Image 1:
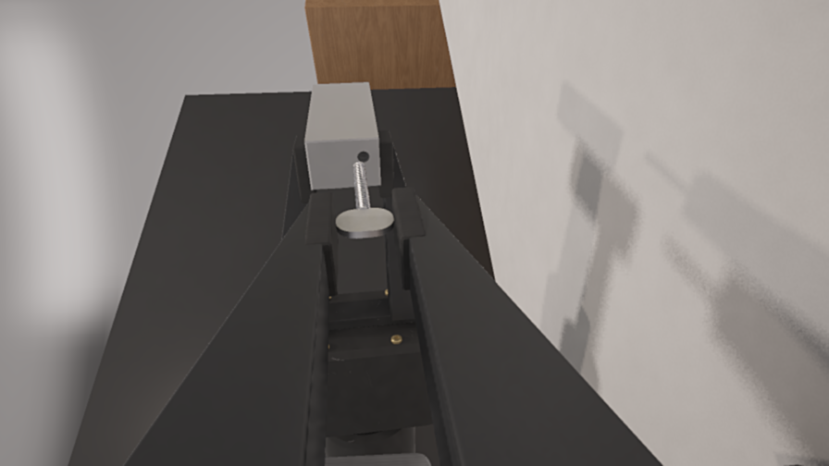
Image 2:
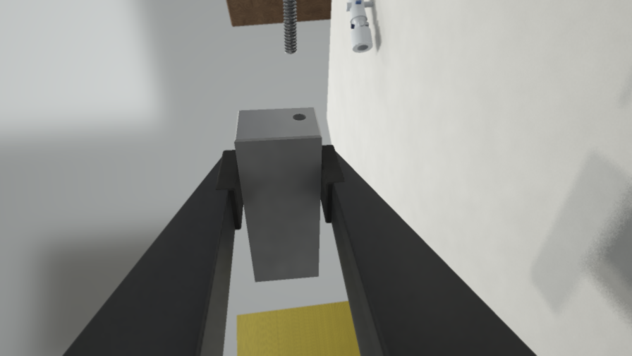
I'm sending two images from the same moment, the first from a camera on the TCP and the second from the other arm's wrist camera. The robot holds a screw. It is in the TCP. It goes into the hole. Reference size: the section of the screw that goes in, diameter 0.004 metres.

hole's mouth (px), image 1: [363, 156]
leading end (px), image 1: [359, 166]
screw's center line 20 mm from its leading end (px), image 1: [362, 197]
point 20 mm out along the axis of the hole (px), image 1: [366, 182]
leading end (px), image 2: [290, 52]
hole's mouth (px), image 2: [299, 117]
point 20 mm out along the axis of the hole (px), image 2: [298, 57]
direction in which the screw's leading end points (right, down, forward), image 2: [-0.02, 0.78, 0.62]
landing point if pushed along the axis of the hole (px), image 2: [292, 109]
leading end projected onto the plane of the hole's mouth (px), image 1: [357, 143]

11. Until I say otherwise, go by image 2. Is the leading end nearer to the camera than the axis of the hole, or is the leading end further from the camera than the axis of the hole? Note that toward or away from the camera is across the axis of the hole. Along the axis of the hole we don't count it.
further

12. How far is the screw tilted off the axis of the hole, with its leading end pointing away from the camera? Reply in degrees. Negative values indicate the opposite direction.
1

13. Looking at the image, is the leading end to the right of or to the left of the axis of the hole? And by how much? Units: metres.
left, 0.002 m

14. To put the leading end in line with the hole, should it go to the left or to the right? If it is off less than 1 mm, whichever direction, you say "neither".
right

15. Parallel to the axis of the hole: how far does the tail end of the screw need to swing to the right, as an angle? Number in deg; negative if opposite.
-1
